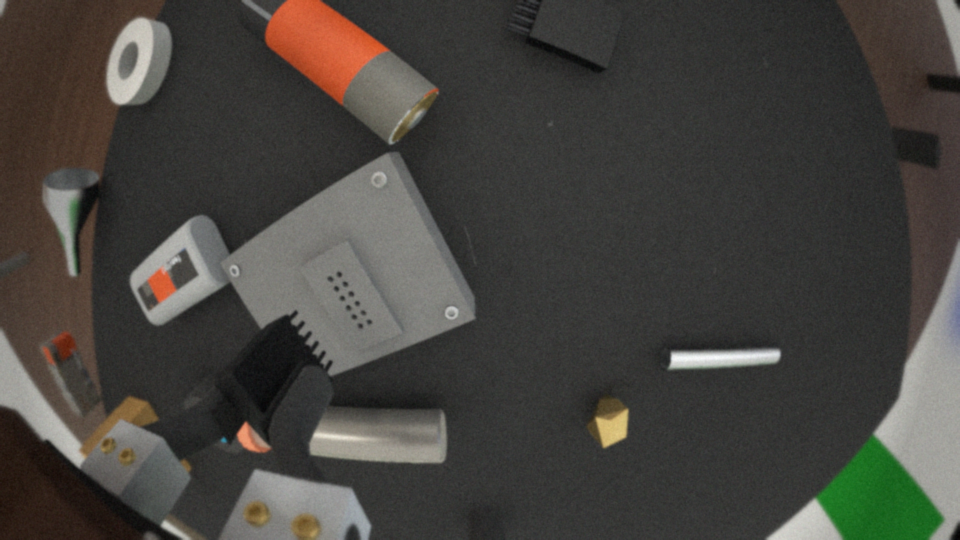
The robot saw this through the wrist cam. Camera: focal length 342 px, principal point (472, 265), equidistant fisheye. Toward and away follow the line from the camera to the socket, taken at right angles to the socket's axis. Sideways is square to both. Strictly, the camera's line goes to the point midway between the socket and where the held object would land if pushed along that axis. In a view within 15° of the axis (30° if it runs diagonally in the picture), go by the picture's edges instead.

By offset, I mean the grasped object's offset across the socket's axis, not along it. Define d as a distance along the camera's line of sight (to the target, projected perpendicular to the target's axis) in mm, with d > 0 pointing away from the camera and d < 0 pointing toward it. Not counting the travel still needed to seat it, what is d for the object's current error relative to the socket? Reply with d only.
10
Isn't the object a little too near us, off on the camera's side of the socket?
No
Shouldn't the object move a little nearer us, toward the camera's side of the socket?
Yes
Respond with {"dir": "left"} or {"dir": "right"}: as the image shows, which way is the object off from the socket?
{"dir": "left"}
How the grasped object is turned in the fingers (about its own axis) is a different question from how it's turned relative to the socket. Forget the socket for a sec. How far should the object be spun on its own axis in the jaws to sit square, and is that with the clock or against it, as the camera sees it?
24 degrees with the clock
